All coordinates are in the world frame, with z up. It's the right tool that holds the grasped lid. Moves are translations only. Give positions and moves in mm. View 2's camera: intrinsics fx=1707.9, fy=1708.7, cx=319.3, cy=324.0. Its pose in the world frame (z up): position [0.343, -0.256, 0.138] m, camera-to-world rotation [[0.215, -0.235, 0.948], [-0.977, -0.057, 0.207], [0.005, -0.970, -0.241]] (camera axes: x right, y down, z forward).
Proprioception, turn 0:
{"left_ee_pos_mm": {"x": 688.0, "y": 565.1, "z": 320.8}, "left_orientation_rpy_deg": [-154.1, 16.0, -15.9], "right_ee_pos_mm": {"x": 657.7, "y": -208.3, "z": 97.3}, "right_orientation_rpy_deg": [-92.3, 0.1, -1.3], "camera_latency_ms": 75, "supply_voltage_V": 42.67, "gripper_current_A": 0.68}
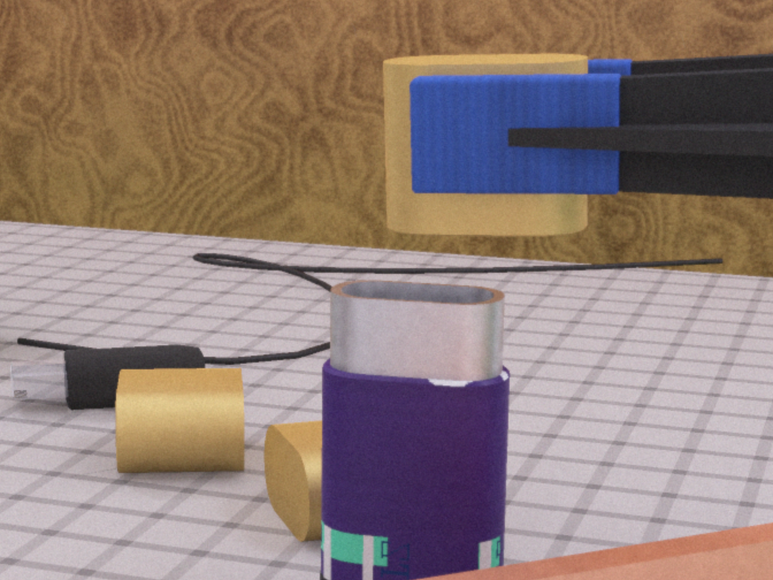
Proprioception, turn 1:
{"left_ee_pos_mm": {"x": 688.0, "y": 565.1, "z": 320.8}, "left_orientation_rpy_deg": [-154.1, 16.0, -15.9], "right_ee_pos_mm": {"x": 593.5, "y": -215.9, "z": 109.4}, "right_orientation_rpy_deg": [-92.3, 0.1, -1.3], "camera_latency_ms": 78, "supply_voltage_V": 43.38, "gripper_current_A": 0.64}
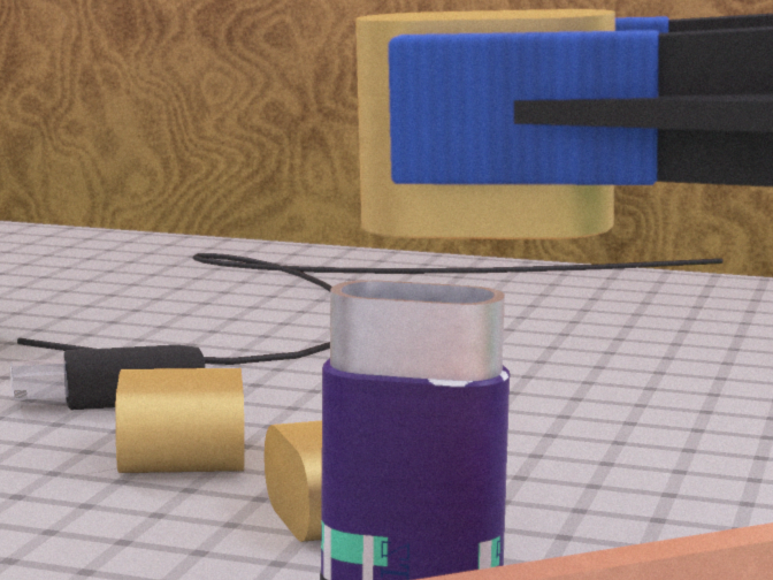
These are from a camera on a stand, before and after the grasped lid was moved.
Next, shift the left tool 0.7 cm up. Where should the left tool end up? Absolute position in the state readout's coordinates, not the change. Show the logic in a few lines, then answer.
Now at {"x": 688.0, "y": 565.1, "z": 320.8}
Move by {"x": 0.0, "y": 0.0, "z": 7.0}
x: 688.0 + 0.0 = 688.0
y: 565.1 + 0.0 = 565.1
z: 320.8 + 7.0 = 327.8
=> {"x": 688.0, "y": 565.1, "z": 327.8}
